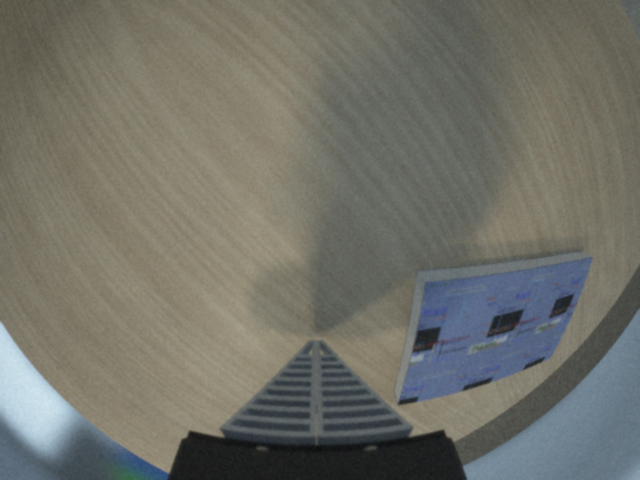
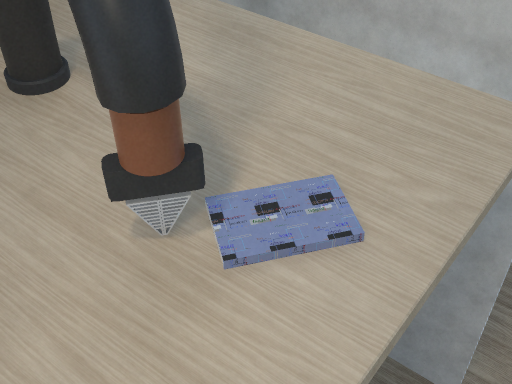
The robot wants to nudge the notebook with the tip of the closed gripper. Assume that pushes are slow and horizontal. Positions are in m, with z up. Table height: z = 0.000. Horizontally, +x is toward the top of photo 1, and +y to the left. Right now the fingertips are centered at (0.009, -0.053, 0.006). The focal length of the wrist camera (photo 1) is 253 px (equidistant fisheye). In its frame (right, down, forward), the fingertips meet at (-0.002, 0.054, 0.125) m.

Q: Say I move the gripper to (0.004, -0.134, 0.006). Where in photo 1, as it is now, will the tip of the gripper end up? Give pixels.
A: (453, 337)

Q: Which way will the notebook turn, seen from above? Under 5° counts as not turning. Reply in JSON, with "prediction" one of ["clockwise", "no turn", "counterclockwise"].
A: {"prediction": "no turn"}
